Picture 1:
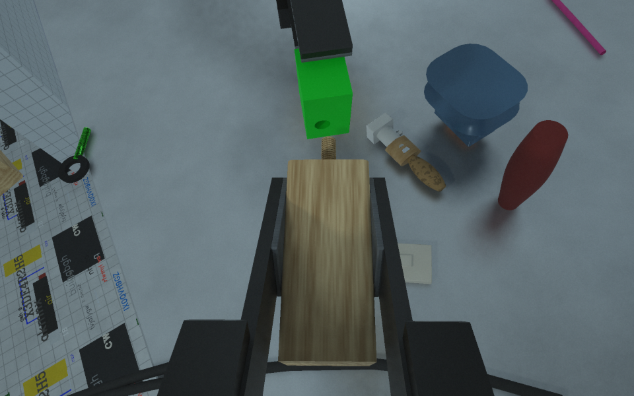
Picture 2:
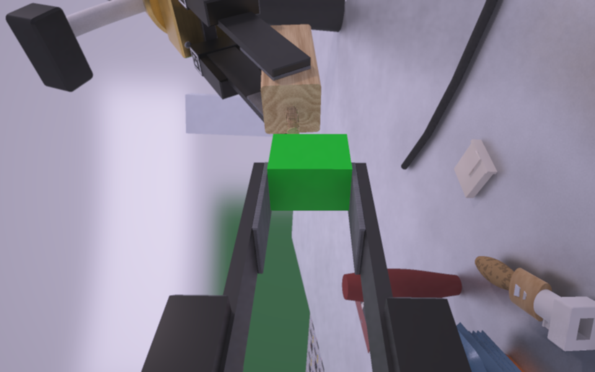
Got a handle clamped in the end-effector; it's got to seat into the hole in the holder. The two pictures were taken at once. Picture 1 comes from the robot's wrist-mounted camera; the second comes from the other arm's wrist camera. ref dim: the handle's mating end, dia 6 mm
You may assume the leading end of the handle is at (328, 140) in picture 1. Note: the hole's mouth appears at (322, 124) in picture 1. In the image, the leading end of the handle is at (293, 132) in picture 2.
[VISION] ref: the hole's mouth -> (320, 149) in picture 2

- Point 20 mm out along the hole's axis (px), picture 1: (329, 164)
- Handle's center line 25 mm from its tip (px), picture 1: (328, 195)
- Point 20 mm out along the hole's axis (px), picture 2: (319, 127)
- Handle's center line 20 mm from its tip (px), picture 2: (291, 107)
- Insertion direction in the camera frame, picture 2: [-0.02, 0.60, -0.80]
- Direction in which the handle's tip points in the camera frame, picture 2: [0.06, 0.73, -0.68]
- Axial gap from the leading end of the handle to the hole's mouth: 15.0 mm
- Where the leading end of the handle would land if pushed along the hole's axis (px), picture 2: (291, 149)
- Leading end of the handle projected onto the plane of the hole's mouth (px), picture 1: (322, 108)

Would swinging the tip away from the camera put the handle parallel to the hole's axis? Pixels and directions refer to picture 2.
No

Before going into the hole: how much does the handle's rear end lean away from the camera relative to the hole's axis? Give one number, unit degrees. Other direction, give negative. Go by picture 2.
-10

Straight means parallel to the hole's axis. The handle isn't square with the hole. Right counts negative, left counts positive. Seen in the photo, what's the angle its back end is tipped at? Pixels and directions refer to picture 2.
5°

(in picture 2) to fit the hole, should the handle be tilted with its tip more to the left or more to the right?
left

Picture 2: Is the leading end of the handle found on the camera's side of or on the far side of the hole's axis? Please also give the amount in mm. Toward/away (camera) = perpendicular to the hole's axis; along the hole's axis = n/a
0.6 mm to the far side

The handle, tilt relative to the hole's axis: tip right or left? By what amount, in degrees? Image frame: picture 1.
9° right

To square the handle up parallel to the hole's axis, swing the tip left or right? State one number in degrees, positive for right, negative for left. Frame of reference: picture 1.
-9

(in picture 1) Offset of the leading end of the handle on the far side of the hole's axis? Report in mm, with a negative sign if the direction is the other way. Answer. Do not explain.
-12.4

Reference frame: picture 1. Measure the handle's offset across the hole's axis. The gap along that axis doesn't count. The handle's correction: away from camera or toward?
Away from the camera.
